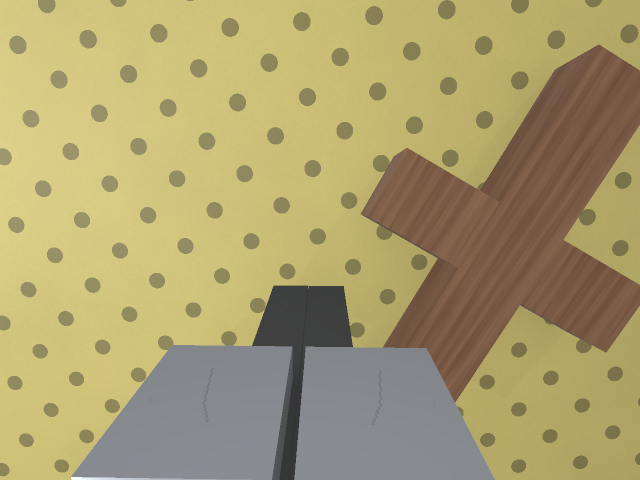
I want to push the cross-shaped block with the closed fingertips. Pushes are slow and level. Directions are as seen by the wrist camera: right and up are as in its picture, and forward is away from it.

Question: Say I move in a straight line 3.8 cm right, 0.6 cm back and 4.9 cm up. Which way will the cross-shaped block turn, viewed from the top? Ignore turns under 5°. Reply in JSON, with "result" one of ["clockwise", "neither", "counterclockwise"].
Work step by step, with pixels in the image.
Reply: The push goes from (308, 322) to (449, 148).
In the image, it goes mostly up.
The center of mass is at (495, 249).
The push's line passes left of the center of mass.
Pushing up, left of the center of mass, turns it clockwise.
Answer: {"result": "clockwise"}

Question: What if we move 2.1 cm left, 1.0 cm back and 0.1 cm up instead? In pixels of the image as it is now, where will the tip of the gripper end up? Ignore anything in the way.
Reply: (224, 330)
